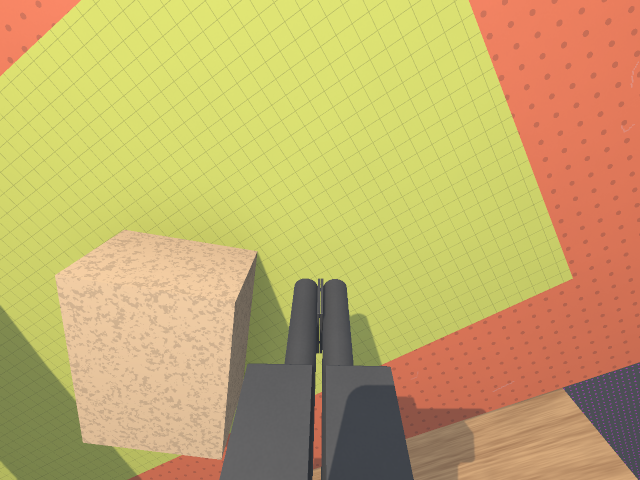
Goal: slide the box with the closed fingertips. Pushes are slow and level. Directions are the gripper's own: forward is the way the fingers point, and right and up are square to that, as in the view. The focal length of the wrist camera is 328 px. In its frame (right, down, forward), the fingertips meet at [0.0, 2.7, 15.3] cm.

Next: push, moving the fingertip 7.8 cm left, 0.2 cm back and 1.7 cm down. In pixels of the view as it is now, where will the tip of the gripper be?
[158, 324]

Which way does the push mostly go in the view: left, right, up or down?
left

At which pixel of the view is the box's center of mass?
[172, 344]

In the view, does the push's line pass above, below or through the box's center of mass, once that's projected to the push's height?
Above it

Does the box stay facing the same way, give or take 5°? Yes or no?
No
